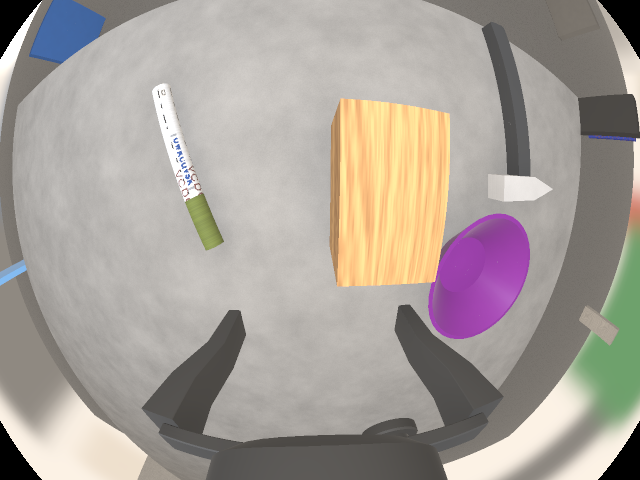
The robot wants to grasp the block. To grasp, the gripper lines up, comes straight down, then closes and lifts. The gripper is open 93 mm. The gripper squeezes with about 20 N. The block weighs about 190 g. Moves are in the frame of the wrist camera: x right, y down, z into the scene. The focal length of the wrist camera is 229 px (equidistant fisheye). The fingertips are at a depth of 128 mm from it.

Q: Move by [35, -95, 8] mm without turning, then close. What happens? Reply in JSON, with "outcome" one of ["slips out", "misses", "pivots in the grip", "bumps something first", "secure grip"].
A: {"outcome": "secure grip"}

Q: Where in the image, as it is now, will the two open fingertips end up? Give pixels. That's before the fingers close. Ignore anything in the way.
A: [302, 167] and [440, 170]

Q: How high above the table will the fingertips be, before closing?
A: 22 mm

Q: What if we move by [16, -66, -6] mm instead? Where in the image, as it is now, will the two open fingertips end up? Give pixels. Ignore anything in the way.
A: [264, 212] and [426, 209]

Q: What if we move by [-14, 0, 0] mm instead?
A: [222, 321] and [373, 319]

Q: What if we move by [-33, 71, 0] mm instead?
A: [213, 402] and [339, 410]

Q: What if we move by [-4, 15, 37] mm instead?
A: [254, 323] and [374, 320]
